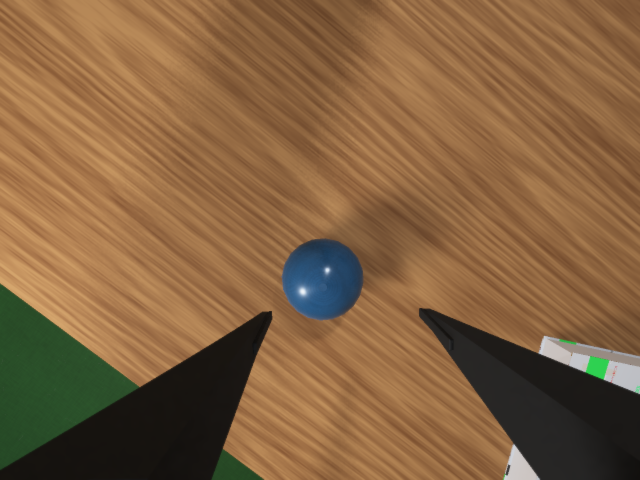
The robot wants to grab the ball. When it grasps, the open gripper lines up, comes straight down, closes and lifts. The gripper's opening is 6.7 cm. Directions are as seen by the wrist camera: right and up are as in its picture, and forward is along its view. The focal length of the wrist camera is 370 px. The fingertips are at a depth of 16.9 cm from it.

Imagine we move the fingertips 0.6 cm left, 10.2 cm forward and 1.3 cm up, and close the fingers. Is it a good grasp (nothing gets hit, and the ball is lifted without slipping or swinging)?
Yes.

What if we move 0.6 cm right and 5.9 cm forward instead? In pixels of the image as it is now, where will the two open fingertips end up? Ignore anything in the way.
(293, 295) and (402, 293)

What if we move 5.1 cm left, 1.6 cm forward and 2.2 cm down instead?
(175, 352) and (309, 350)

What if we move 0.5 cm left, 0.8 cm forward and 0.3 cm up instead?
(264, 305) and (403, 302)
